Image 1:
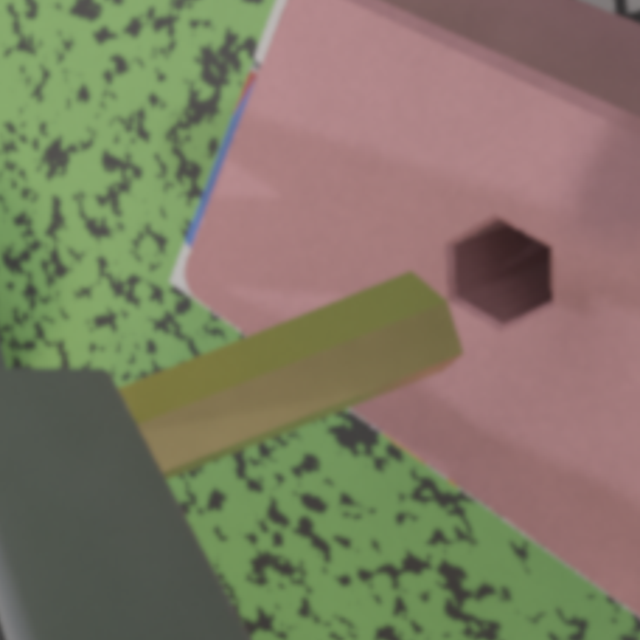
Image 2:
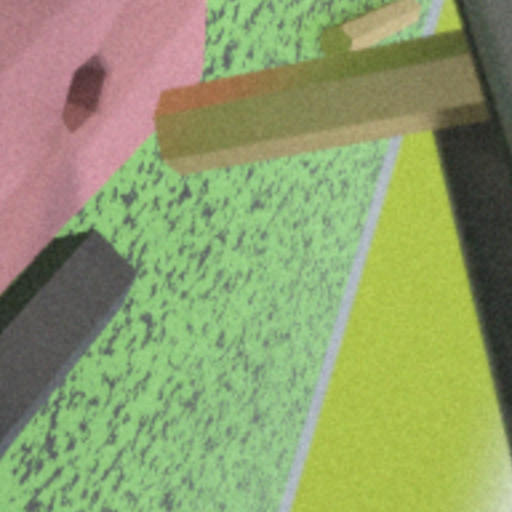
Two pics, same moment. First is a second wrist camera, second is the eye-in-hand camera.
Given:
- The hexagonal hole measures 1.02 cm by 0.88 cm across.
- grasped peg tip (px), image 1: (427, 321)
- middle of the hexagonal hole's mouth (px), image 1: (498, 273)
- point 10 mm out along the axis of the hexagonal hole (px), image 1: (429, 299)
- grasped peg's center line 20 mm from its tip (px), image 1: (212, 406)
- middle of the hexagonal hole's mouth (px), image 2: (87, 94)
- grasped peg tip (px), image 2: (171, 133)
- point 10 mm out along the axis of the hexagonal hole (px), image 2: (160, 121)
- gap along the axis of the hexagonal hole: 0.012 m
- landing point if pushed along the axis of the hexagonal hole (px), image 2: (78, 99)
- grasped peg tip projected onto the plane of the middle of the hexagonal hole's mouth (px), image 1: (513, 287)
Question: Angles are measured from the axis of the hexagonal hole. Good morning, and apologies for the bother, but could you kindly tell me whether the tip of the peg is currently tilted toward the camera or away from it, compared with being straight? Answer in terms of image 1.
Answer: Toward
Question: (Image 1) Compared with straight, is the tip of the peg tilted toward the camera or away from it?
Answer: The tip is tilted 28.7° toward the camera.
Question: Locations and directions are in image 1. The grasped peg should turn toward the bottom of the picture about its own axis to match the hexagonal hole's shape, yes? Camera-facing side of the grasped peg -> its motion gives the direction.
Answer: yes
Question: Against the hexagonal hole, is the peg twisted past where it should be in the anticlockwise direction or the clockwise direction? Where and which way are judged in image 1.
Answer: anticlockwise
